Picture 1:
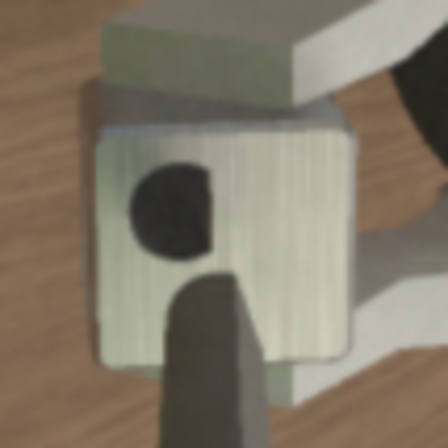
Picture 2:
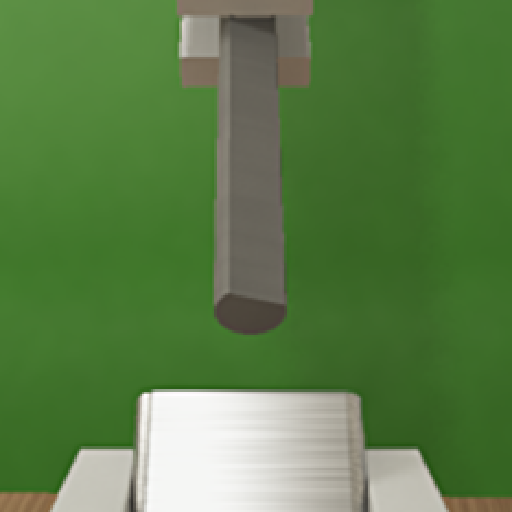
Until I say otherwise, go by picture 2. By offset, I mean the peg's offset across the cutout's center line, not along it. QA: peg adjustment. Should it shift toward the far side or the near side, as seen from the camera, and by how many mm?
Far side, 2 mm
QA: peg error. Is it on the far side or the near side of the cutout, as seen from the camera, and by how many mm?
Near side, 2 mm
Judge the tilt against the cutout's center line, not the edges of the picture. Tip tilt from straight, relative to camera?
6° toward the camera.
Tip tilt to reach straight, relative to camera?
6° away from the camera.
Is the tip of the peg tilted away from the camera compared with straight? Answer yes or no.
no
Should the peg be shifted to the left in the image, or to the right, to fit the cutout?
It should be shifted to the right.
